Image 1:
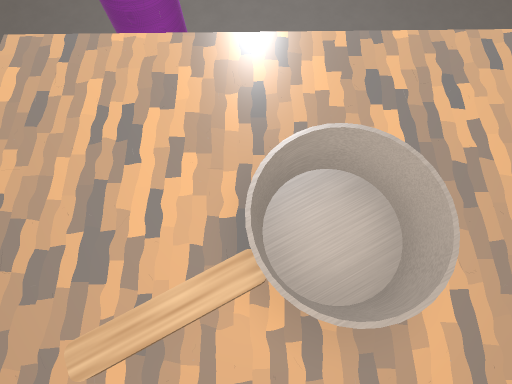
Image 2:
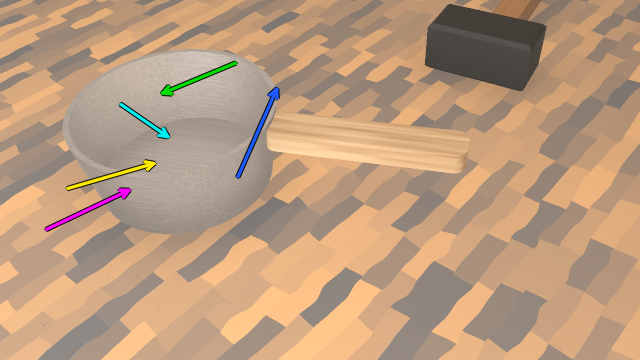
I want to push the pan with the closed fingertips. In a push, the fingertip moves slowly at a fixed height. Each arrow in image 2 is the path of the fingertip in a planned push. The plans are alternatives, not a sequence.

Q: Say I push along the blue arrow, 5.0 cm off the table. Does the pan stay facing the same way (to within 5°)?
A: No

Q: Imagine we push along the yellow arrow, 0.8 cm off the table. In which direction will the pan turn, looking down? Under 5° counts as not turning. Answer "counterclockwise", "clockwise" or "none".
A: clockwise
